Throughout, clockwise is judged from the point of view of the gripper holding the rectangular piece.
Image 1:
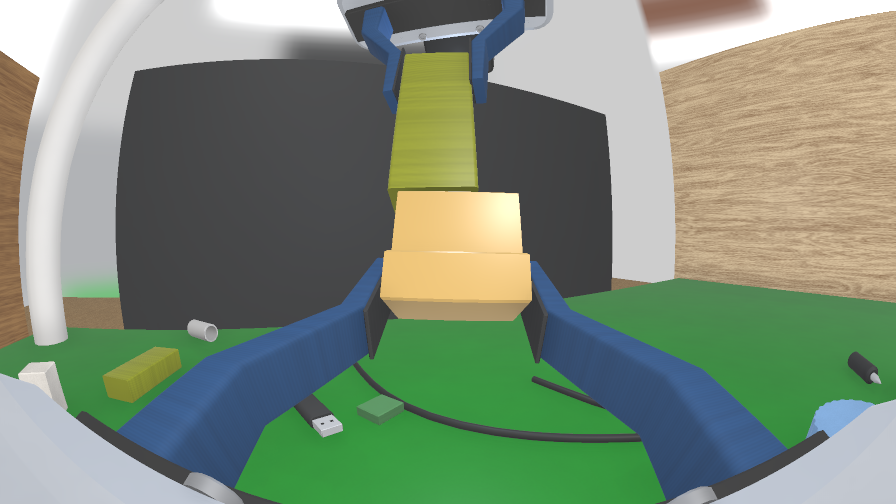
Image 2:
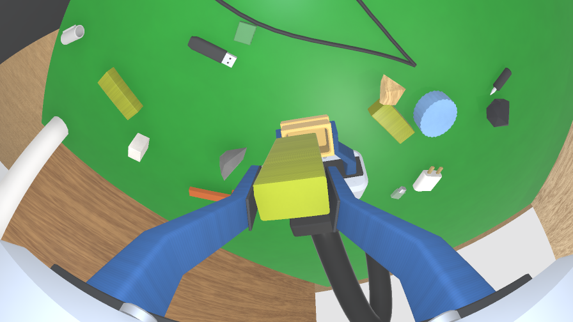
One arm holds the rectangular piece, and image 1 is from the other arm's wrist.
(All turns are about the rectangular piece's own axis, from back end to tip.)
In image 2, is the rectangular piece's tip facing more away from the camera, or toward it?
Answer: Away
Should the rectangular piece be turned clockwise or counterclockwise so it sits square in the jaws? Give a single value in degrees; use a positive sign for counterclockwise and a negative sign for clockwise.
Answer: -10.1
